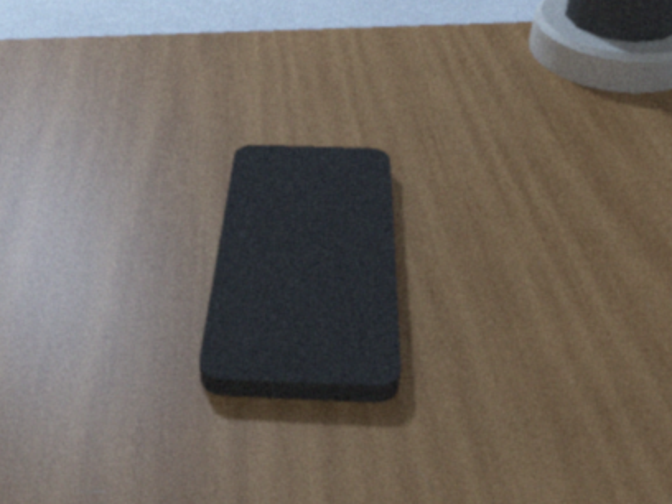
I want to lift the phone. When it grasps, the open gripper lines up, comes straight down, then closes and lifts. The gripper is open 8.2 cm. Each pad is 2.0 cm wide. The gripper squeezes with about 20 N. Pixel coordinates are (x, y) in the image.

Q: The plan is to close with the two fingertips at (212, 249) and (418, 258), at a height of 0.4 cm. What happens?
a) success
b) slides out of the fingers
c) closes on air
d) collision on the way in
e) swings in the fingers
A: a
